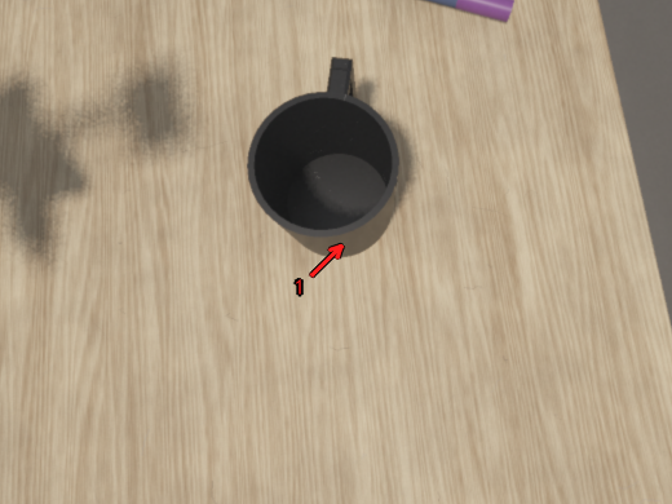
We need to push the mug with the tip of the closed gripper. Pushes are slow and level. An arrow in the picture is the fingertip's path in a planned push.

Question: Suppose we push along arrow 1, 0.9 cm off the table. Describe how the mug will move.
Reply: It slides, and turns counterclockwise by about 10° (seen from above).
